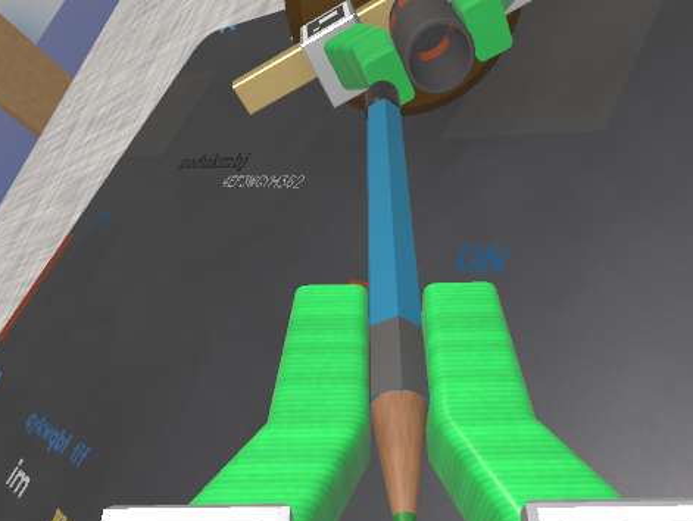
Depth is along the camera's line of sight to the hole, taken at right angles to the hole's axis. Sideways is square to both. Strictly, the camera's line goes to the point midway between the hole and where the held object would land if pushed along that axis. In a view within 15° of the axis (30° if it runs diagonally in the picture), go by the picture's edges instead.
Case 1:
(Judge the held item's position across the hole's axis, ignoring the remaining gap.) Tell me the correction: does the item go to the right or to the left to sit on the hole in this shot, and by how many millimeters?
To the right, 15.5 millimeters
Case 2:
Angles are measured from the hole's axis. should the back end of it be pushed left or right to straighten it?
right
